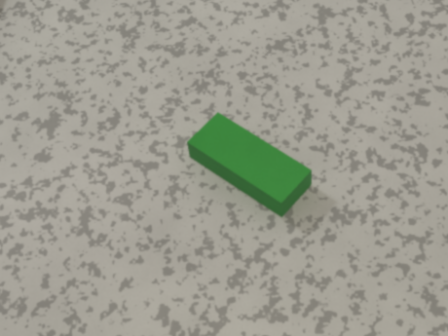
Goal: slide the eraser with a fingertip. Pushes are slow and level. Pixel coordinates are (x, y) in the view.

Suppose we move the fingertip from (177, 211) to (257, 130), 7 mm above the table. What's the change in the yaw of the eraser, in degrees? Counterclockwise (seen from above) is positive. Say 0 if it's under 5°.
-55
